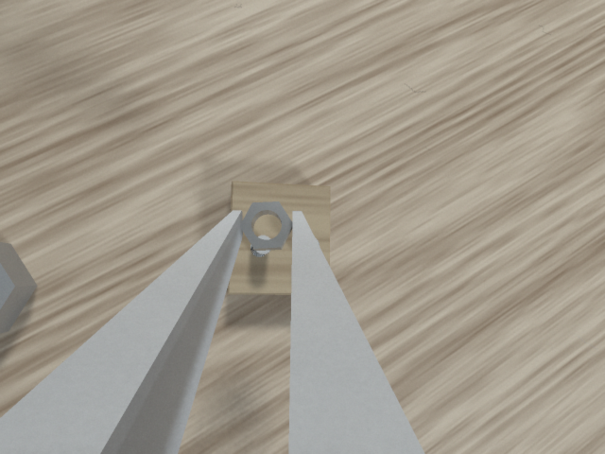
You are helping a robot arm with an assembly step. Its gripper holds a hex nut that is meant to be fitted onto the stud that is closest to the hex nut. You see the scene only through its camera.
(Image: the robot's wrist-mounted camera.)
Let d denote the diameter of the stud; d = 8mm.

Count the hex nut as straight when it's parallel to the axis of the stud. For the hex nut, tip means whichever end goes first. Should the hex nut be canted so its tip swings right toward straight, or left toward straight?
Left
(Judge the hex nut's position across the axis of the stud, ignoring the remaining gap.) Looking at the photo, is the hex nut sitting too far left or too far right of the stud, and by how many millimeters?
Too far left, 2.3 mm
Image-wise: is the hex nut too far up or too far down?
Too far up
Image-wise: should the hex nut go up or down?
Down
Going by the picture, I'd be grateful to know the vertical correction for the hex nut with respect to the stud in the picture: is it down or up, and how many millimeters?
Down, 1.0 mm
